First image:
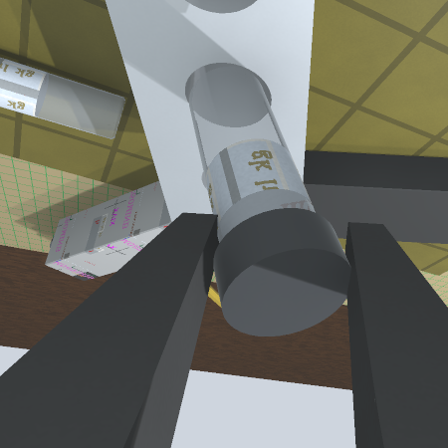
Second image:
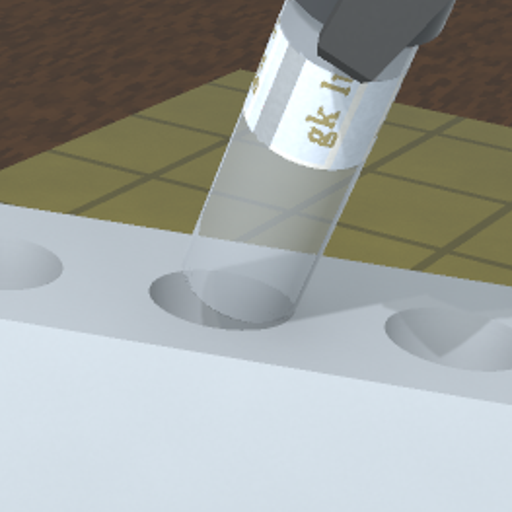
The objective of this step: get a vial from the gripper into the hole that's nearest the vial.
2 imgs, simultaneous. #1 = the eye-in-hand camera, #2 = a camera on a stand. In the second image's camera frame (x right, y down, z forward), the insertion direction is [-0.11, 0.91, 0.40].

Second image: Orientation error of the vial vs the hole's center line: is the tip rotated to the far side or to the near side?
Far side

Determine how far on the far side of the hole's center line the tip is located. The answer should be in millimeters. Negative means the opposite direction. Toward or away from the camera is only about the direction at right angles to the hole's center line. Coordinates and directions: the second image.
-0.2

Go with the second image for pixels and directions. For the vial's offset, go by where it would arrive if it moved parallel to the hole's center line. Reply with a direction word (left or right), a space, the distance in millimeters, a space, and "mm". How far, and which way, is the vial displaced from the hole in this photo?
right 2.5 mm

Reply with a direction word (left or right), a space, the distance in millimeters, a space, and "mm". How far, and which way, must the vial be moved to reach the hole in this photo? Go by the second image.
left 2.5 mm
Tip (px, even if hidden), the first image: (226, 99)
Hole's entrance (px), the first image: (228, 97)
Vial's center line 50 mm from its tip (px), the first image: (267, 228)
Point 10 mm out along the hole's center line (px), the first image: (223, 123)
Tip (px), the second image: (240, 282)
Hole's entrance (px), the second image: (221, 299)
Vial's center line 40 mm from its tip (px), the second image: (323, 90)
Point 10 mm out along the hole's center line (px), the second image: (230, 242)
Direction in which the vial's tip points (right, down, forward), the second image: [-0.25, 0.70, 0.66]
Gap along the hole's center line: 3.4 mm
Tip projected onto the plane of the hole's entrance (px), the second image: (237, 301)
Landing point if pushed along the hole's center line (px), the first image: (228, 90)

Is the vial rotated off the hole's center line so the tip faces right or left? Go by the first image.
Left
